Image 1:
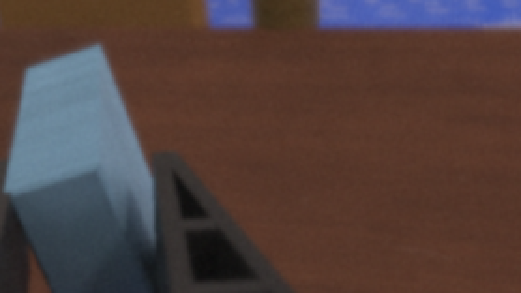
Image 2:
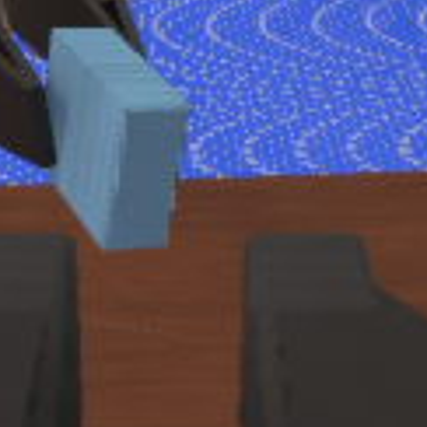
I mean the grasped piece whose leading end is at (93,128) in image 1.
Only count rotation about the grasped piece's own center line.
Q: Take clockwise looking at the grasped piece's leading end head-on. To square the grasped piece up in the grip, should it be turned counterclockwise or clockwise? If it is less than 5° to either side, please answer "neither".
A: counterclockwise

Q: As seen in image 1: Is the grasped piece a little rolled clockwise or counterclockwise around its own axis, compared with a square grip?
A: counterclockwise
